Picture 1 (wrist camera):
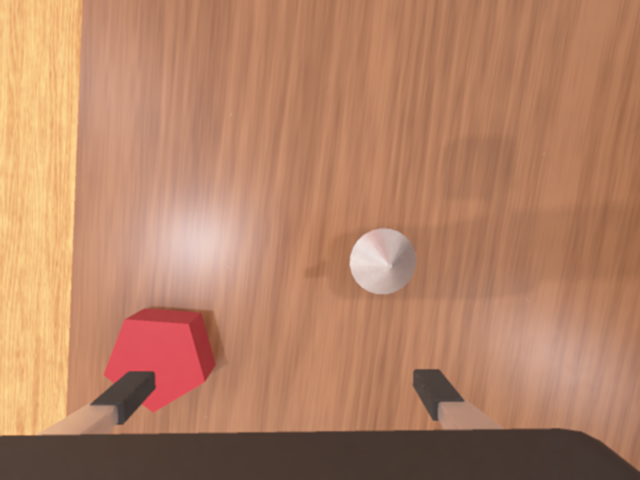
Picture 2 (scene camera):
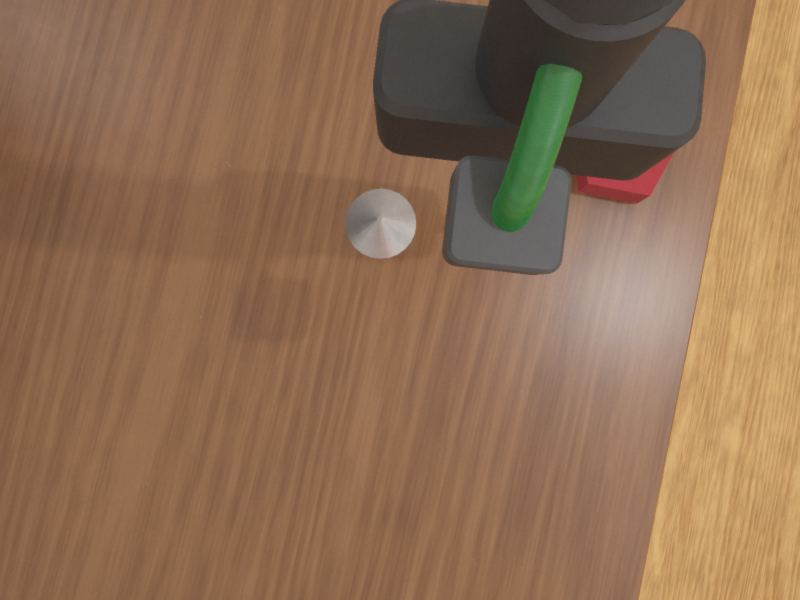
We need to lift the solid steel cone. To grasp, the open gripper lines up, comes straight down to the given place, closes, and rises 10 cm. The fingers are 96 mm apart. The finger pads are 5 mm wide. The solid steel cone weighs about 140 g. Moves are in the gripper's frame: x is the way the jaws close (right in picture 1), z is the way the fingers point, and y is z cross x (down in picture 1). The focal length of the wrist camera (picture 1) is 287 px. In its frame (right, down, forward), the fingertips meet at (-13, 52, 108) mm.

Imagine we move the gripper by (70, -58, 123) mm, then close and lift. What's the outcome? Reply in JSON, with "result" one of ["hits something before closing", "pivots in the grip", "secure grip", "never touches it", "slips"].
{"result": "never touches it"}
